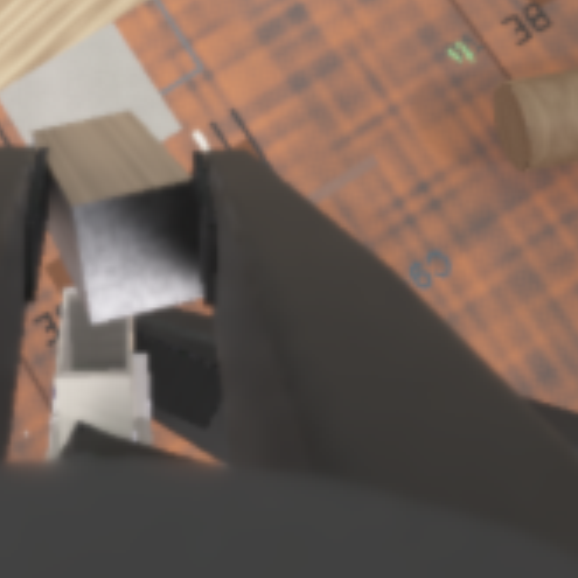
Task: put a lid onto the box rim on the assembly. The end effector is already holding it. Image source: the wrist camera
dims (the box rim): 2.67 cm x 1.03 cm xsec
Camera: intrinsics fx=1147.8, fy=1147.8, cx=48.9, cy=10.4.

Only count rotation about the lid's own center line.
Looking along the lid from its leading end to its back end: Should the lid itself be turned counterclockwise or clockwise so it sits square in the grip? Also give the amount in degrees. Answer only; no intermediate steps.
Counterclockwise, 14 degrees

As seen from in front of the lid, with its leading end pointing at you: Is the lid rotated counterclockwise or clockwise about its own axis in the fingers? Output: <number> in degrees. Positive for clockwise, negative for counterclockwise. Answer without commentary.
14

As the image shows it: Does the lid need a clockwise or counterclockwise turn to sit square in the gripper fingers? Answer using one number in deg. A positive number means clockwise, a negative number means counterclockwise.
14
